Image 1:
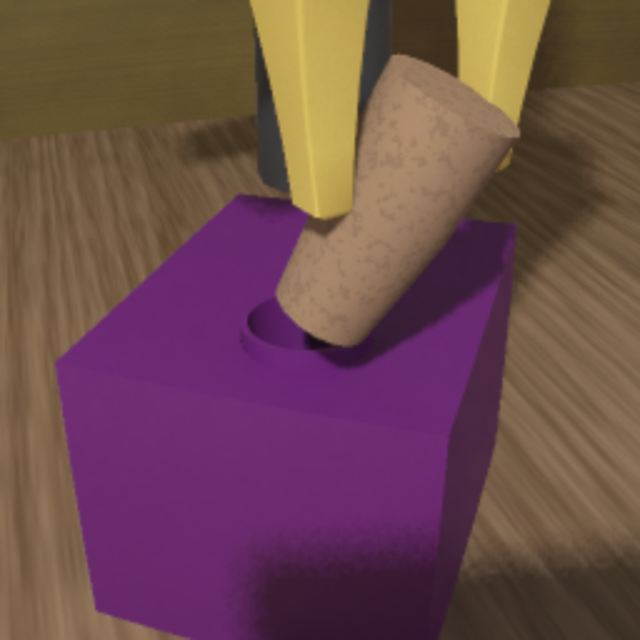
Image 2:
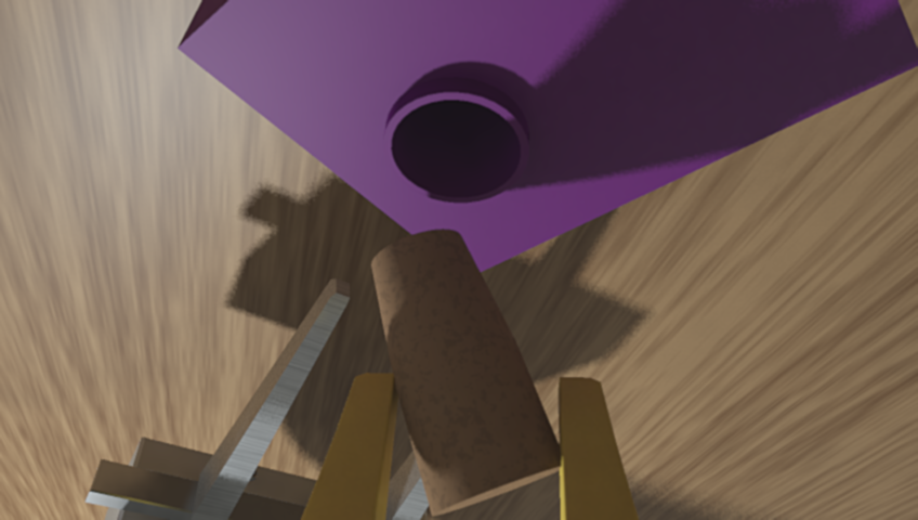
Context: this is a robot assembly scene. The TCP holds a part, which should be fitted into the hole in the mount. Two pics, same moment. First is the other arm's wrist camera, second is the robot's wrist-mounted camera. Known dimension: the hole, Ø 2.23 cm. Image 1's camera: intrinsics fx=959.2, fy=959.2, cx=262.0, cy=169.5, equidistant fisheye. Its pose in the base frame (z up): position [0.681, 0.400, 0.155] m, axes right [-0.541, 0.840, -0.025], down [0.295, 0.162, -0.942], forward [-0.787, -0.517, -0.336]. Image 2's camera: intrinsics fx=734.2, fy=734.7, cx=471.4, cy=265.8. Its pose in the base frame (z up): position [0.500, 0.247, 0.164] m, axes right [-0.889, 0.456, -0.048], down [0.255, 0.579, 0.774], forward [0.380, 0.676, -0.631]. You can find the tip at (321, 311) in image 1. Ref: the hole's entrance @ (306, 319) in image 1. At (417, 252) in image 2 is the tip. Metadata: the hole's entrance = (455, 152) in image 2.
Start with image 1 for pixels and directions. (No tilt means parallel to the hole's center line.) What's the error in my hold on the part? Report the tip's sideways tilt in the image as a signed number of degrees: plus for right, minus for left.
-28°
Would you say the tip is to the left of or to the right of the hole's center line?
Right
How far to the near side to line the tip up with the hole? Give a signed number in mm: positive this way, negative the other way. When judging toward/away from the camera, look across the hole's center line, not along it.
-16.0
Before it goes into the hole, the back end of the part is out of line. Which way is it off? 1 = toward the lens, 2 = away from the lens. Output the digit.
1
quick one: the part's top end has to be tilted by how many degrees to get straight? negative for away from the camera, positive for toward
-3°
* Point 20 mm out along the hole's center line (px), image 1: (306, 221)
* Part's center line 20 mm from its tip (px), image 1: (381, 216)
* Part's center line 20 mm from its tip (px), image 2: (453, 356)
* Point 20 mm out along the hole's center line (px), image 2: (447, 240)
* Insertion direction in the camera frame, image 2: [0.05, -0.77, 0.63]
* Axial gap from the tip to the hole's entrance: 10.2 mm
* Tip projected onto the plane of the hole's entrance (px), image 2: (422, 210)
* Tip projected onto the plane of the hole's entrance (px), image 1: (321, 364)
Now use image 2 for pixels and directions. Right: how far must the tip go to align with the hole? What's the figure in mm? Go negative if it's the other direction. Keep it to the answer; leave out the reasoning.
4.8
